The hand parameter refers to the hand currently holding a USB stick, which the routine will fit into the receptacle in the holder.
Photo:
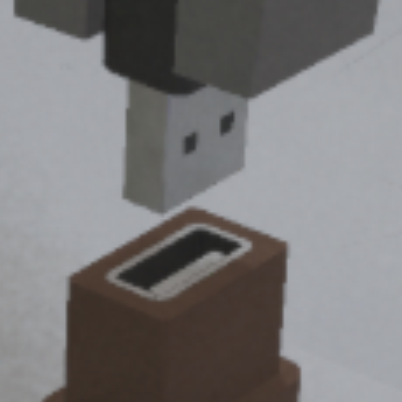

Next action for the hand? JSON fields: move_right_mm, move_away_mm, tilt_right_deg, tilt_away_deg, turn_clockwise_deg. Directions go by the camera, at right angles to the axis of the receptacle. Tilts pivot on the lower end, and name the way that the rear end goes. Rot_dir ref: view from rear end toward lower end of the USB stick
{"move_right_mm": 0.0, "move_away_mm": -0.2, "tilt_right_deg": 0, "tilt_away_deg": 0, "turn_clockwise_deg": 0}
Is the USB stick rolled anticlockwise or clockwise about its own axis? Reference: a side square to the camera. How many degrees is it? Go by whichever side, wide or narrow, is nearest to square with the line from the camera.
35° clockwise
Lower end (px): [183, 184]
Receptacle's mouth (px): [179, 261]
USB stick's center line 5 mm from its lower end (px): [186, 133]
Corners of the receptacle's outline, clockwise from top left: [112, 277], [199, 227], [245, 245], [159, 297]
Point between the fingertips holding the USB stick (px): [193, 24]
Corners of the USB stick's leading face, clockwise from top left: [120, 200], [204, 154], [245, 169], [162, 217]
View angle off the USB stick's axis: 63°
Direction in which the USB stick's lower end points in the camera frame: [-0.02, 0.90, 0.44]
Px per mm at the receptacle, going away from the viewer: 5.5
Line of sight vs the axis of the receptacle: 61°
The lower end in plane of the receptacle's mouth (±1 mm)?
No
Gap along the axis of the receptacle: 7.5 mm
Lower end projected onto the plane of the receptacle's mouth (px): [179, 260]
